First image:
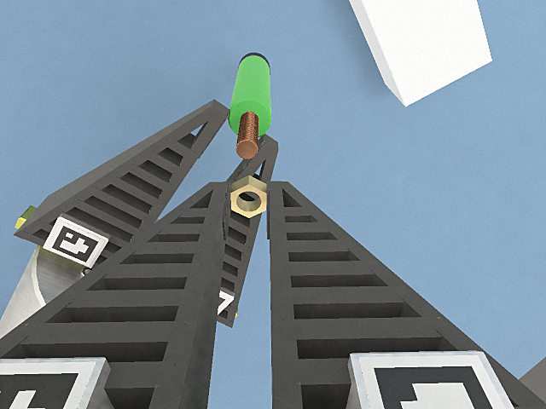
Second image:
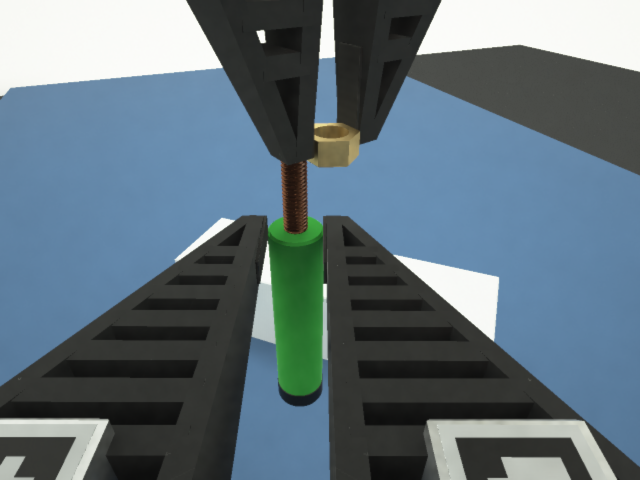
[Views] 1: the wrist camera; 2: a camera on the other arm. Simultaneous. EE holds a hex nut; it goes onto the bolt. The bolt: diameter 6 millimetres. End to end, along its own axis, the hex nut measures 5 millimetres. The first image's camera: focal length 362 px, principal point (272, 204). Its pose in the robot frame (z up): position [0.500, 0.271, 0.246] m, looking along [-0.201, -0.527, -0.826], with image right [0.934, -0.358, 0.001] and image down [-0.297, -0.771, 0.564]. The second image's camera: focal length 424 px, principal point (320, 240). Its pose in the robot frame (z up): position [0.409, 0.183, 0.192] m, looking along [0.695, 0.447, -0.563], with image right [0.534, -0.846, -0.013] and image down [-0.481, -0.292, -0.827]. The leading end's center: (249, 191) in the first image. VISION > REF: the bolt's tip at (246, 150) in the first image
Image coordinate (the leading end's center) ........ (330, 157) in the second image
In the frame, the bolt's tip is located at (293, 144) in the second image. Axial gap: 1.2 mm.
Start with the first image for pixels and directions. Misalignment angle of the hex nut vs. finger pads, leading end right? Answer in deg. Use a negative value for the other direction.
0
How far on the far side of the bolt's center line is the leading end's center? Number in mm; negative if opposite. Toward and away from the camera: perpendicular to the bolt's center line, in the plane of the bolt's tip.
12.4
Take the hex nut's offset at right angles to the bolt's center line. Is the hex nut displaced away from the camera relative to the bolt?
Yes
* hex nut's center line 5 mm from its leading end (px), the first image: (248, 201)
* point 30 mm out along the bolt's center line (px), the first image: (240, 217)
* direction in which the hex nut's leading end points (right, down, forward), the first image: [-0.02, -0.57, 0.82]
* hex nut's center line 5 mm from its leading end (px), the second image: (330, 132)
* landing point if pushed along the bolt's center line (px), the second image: (330, 163)
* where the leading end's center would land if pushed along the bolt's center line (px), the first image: (249, 189)
